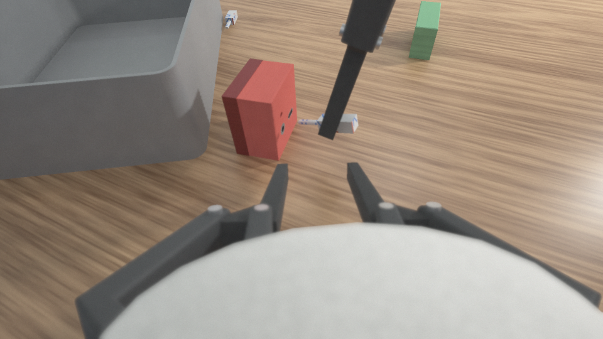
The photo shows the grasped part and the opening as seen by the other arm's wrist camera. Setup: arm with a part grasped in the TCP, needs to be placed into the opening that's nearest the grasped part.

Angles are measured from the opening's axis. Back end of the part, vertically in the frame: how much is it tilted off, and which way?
6°, up
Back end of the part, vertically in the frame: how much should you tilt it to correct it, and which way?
6°, down
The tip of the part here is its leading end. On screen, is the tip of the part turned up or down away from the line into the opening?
down
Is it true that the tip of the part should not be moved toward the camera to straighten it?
No
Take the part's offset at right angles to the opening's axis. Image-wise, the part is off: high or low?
Low
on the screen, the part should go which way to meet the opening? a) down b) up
b
